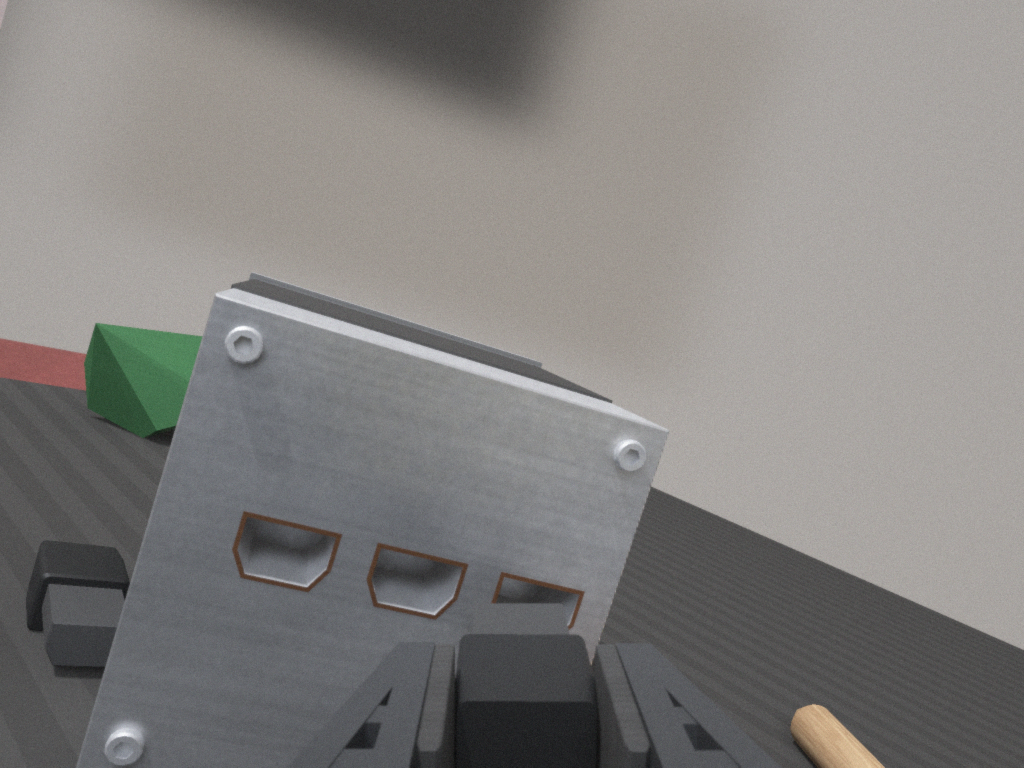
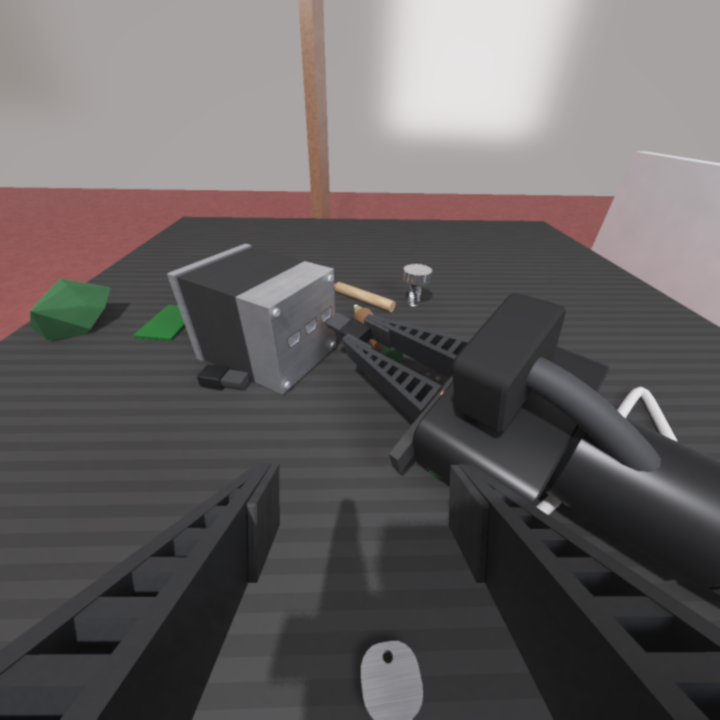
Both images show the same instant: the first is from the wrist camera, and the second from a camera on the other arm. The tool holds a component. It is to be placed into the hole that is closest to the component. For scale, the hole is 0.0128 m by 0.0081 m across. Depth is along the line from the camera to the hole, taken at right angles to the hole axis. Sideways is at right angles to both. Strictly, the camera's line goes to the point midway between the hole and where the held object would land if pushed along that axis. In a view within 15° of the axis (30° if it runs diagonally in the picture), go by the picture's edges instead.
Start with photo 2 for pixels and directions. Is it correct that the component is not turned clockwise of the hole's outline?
Yes
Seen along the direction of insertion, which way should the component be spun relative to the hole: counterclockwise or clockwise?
It should be spun clockwise.
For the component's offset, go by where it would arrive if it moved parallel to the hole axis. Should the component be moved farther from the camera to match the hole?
Yes
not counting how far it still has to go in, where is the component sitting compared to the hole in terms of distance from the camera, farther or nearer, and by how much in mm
nearer, 3.8 mm
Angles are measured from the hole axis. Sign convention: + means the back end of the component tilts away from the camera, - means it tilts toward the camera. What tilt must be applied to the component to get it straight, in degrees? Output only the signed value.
+10
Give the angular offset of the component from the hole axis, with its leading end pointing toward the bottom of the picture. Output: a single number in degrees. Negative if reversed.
-8
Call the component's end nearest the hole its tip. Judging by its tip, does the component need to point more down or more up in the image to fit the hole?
down
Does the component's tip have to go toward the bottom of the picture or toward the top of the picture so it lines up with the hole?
up
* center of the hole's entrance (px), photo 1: [534, 610]
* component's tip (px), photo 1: [518, 629]
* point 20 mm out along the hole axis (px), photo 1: [573, 671]
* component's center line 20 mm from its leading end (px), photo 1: [522, 692]
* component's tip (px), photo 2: [332, 321]
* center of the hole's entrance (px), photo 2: [326, 314]
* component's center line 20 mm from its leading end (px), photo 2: [351, 331]
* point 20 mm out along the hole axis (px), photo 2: [348, 322]
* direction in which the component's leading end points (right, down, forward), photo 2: [-0.73, -0.43, 0.52]
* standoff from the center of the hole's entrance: 8.8 mm
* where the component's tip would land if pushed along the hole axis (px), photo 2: [322, 317]
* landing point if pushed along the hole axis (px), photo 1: [504, 605]
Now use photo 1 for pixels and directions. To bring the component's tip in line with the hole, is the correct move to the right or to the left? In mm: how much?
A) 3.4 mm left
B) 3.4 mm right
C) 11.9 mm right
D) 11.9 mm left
B
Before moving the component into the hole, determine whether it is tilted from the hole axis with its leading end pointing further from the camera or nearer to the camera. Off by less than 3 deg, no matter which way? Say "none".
further
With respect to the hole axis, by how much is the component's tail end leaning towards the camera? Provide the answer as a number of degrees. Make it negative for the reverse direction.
9
